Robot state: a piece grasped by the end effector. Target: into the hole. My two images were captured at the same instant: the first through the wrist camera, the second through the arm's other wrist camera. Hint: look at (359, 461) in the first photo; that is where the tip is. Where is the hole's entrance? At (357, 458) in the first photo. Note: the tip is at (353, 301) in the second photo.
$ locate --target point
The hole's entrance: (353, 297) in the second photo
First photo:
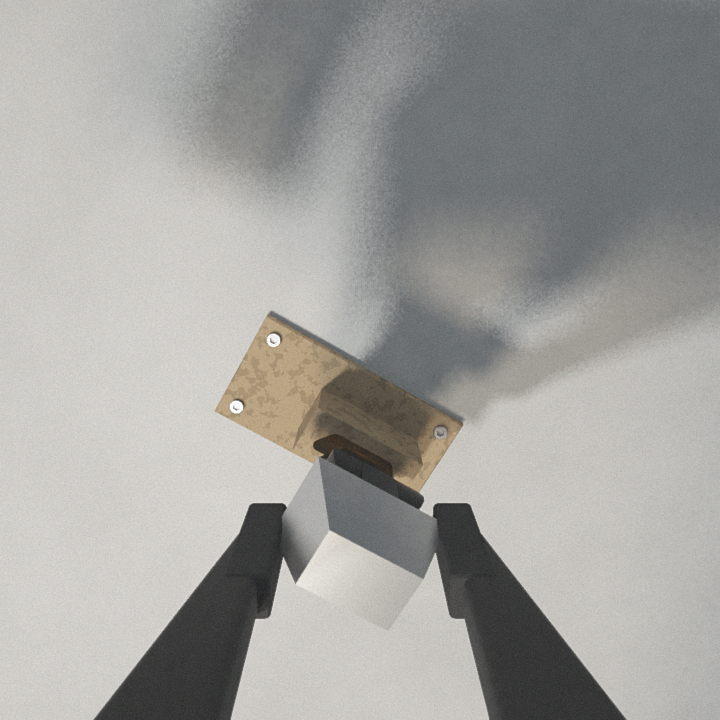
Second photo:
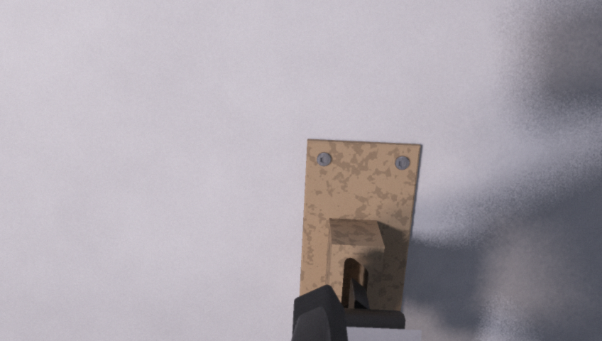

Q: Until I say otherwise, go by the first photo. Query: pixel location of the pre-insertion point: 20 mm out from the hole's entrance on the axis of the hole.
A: (357, 490)
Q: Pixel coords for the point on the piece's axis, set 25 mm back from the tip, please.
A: (359, 502)
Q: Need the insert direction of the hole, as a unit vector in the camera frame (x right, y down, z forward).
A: [0.00, -0.24, 0.97]
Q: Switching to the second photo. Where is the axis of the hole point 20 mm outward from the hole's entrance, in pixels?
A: (360, 338)
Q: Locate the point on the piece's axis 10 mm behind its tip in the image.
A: (356, 320)
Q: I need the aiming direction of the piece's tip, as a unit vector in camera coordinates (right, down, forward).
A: [0.01, -0.31, 0.95]
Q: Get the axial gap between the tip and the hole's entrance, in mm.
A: 0.8
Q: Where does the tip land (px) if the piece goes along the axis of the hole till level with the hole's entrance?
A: (353, 299)
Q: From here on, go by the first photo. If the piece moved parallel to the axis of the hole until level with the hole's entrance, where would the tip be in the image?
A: (359, 460)
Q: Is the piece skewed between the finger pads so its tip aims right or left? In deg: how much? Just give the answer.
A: 0°
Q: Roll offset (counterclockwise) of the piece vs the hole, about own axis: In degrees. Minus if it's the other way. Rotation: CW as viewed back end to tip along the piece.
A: 0
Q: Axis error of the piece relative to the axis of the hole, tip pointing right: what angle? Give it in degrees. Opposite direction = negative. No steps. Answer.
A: 0
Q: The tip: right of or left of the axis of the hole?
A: Right
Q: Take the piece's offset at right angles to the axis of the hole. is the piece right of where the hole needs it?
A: yes
